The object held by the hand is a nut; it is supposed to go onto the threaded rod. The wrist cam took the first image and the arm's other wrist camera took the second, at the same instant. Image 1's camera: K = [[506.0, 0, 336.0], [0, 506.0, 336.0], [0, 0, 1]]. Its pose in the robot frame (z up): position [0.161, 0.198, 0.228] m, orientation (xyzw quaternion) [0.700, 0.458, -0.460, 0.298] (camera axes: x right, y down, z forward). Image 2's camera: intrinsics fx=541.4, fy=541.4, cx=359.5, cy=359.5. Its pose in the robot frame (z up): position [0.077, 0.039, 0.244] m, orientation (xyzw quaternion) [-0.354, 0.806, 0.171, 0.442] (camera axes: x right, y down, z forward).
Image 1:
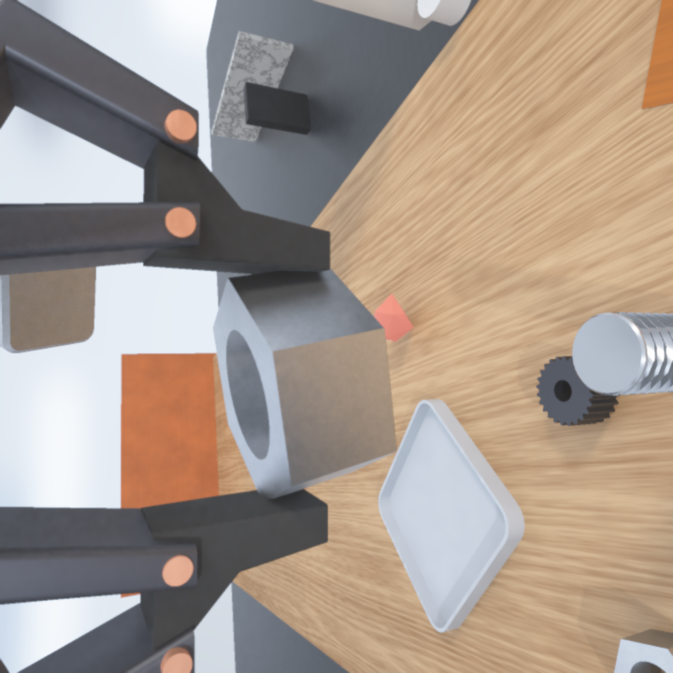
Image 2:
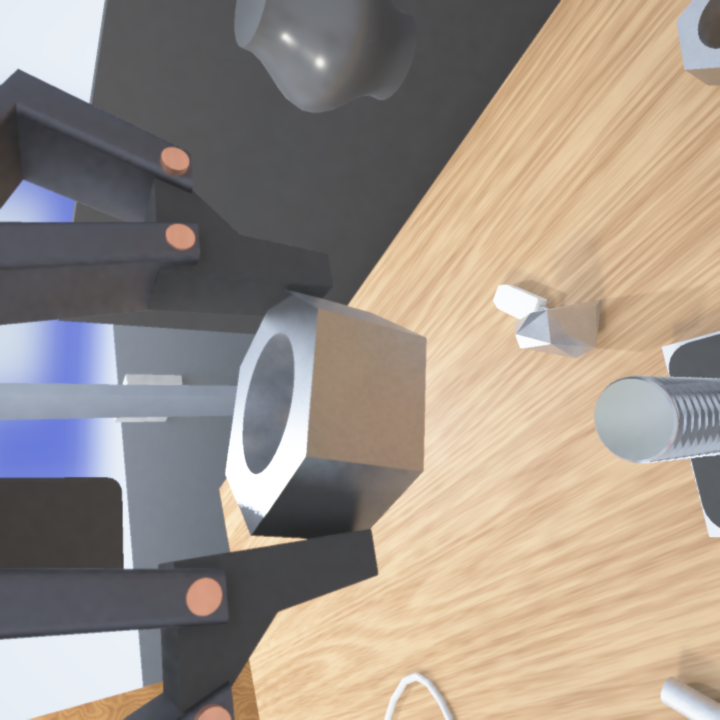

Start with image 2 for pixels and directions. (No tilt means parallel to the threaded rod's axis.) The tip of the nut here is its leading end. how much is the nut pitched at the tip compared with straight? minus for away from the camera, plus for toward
+5°

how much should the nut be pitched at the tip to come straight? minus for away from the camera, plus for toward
-5°

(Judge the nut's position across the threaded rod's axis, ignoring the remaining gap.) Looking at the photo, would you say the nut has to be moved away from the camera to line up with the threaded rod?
No

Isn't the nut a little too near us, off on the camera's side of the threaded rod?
No
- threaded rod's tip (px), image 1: [604, 353]
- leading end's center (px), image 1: [340, 371]
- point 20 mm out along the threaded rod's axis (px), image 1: [551, 354]
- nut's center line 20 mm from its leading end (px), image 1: [247, 394]
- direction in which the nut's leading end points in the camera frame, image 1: [0.88, -0.18, 0.43]
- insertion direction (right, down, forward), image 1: [0.92, 0.00, 0.40]
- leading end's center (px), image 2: [366, 419]
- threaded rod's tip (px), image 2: [631, 419]
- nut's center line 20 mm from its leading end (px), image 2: [268, 402]
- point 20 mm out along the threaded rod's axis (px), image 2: [586, 421]
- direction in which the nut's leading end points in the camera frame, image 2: [0.87, 0.20, 0.45]
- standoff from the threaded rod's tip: 82.5 mm
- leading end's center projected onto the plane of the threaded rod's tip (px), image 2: [614, 413]
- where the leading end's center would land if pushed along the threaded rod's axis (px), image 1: [618, 364]
